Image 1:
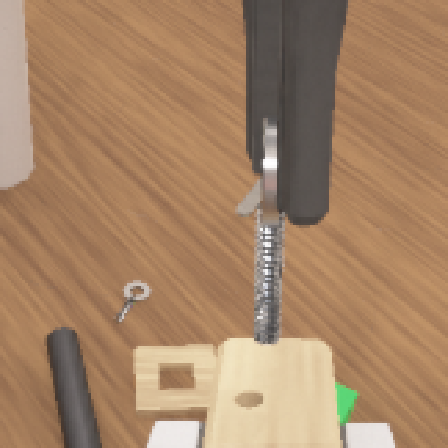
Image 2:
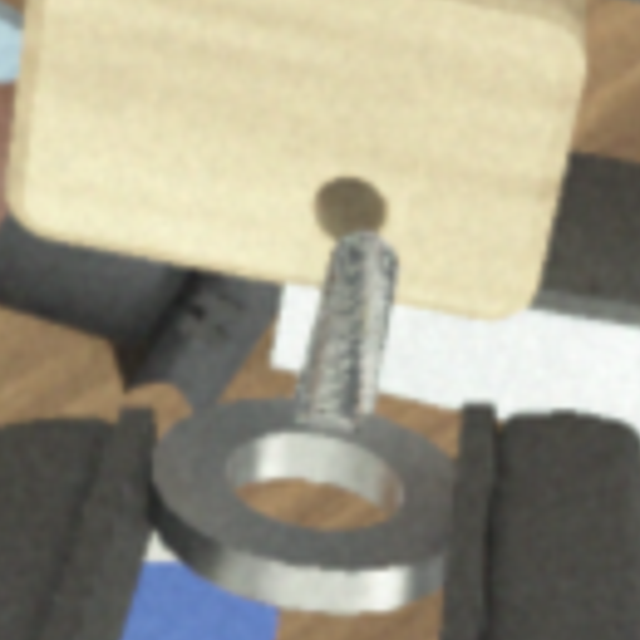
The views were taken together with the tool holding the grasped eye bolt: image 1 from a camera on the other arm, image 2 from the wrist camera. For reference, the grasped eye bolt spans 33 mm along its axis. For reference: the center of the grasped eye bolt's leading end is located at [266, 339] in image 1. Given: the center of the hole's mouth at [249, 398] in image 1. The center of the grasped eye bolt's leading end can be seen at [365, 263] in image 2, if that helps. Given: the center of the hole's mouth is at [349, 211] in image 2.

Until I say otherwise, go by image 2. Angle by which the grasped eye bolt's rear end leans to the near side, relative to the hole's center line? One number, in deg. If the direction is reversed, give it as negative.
1
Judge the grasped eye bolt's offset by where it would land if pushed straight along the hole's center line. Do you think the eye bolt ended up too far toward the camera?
Yes
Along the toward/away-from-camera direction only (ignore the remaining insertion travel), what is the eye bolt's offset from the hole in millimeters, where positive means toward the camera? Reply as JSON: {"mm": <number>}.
{"mm": 2.6}
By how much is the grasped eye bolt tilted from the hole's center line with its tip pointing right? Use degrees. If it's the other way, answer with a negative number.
1
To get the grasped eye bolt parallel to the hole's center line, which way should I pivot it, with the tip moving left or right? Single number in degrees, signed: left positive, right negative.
1
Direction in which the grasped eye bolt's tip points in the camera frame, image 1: [-0.05, 0.92, 0.40]
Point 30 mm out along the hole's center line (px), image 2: [294, 471]
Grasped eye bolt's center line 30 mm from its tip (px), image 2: [299, 554]
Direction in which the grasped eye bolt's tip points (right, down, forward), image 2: [-0.03, -0.47, 0.88]
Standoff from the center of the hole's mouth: 11.5 mm
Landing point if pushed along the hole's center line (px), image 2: [381, 177]
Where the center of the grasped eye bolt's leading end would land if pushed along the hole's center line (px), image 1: [265, 404]
